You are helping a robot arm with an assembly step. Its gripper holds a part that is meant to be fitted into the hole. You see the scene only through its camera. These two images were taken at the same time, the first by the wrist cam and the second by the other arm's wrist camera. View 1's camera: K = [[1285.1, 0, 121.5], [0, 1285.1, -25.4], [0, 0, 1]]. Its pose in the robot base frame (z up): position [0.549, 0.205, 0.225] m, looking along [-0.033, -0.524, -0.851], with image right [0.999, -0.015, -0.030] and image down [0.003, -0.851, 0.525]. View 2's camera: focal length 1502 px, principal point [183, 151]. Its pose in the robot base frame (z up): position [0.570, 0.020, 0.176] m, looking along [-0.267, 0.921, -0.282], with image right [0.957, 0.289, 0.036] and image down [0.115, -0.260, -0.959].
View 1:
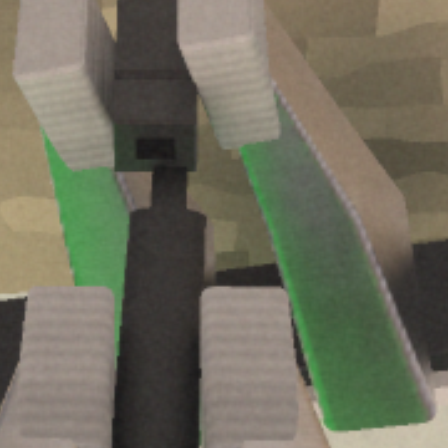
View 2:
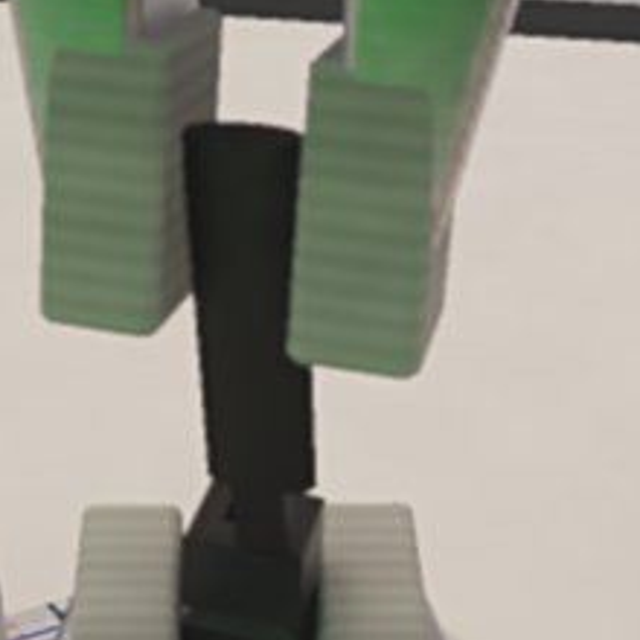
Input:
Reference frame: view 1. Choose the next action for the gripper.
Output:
Swing the part's rear end 3° right and 6° to the near side, pivoting on its leading end. Shift the part 1.6 mm left and 3.4 mm to the near side. Then slide it straight in.
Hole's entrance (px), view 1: [155, 148]
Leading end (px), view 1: [170, 173]
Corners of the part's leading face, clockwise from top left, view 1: [153, 165], [187, 166], [187, 181], [153, 180]
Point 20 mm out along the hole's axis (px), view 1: [155, 300]
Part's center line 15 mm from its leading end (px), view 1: [163, 294]
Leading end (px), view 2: [265, 538]
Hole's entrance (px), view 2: [255, 512]
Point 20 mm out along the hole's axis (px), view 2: [264, 271]
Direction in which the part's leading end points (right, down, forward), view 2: [0.07, 0.89, 0.45]
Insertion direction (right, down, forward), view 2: [-0.01, 0.93, 0.37]
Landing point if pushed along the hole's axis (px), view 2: [265, 543]
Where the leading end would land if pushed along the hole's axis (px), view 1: [170, 170]
